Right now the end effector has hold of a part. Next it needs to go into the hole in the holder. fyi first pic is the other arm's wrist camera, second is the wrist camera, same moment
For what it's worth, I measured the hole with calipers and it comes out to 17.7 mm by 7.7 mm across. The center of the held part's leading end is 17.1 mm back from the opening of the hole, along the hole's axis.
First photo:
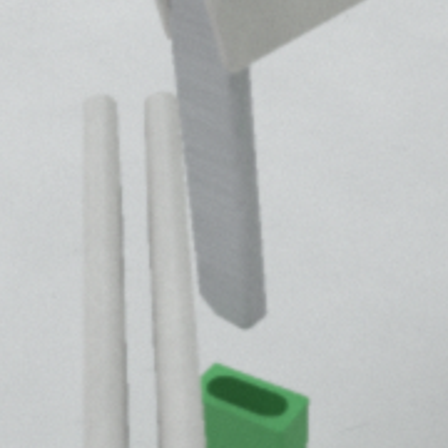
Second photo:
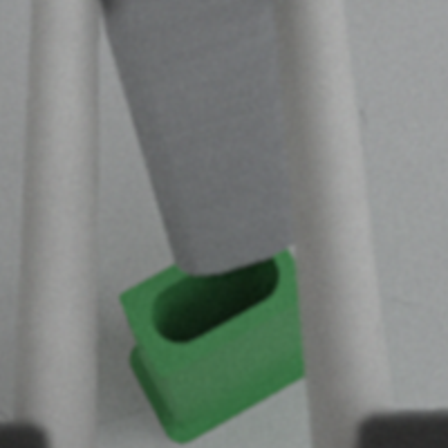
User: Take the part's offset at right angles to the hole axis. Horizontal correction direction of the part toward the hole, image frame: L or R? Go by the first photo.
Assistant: R
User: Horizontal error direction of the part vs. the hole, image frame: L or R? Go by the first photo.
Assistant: L
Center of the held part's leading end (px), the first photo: (234, 317)
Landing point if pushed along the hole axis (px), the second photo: (244, 289)
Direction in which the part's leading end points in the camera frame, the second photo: [0.13, 0.53, 0.84]
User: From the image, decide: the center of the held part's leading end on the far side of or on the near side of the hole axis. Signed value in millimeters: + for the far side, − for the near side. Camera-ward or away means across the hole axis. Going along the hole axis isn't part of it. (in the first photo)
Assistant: 2.9
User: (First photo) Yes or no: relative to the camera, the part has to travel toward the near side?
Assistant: Yes
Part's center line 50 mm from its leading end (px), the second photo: (199, 44)
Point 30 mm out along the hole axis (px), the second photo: (204, 224)
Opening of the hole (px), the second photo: (215, 294)
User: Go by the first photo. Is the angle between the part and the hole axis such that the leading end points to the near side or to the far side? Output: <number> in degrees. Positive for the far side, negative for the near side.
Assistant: 5
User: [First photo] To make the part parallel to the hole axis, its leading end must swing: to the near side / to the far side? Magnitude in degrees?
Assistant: Near side, 5 degrees
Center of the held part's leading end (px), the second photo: (240, 251)
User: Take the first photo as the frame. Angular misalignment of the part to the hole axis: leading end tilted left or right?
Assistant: Right
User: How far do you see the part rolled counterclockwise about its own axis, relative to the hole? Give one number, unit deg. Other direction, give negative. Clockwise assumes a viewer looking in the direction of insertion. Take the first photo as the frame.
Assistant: -12
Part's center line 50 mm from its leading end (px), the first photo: (213, 94)
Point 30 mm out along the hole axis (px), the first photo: (246, 270)
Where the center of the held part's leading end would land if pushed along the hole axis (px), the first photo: (234, 386)
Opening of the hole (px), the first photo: (246, 395)
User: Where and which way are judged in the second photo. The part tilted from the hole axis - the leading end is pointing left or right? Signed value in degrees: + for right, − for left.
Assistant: 3
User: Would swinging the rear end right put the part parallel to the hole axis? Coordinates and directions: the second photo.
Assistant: Yes
